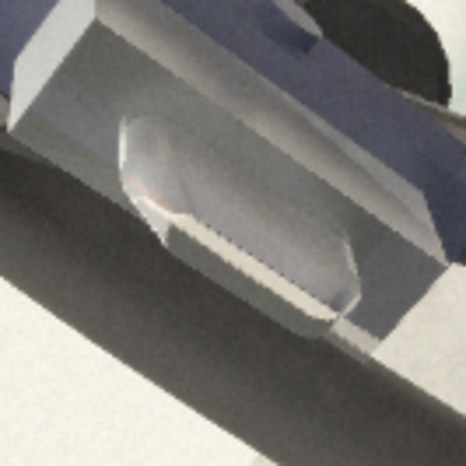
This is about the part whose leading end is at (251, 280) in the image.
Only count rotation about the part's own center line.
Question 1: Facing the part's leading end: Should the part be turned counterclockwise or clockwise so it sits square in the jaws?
counterclockwise
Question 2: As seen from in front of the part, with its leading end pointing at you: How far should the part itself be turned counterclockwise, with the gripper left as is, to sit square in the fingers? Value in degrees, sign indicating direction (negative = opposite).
+15
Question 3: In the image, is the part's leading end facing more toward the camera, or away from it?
toward
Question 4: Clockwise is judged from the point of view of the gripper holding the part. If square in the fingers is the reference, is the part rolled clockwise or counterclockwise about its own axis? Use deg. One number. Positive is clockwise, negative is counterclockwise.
-15
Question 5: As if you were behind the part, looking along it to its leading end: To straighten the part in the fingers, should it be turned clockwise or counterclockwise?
clockwise
